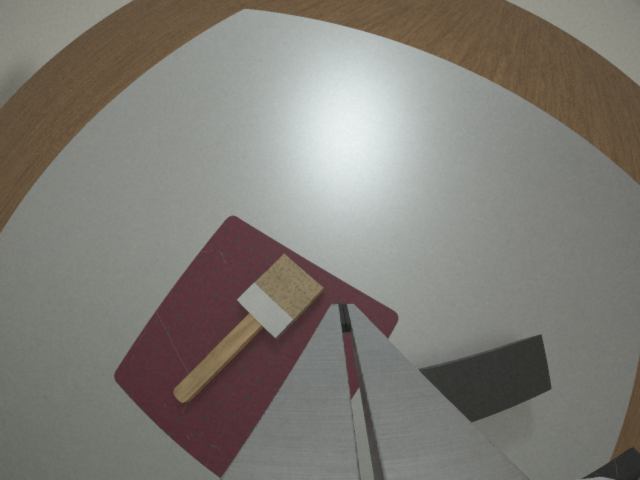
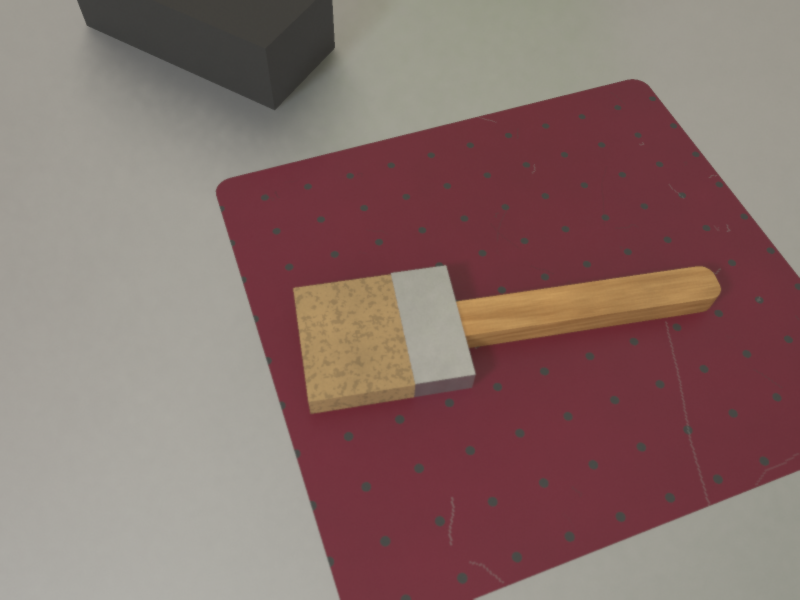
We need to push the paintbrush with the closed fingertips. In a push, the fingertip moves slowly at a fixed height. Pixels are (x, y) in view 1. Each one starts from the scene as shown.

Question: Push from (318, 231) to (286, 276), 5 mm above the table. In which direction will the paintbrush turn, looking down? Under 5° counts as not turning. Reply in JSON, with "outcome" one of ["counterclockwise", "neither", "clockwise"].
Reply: {"outcome": "neither"}

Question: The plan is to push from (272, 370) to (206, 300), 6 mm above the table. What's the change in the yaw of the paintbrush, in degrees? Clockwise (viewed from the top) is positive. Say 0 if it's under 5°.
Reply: 42

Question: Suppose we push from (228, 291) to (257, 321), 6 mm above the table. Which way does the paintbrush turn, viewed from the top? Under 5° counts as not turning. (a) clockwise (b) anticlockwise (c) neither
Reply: c

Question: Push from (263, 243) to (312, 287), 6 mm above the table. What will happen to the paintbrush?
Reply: It slides, and turns clockwise by about 25° (seen from above).

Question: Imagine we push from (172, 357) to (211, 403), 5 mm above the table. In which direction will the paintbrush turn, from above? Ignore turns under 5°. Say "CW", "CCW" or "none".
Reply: CCW

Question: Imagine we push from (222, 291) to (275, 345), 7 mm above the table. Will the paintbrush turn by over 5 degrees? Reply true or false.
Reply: true

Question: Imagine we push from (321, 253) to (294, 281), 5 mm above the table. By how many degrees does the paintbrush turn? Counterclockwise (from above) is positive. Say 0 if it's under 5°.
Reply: 0
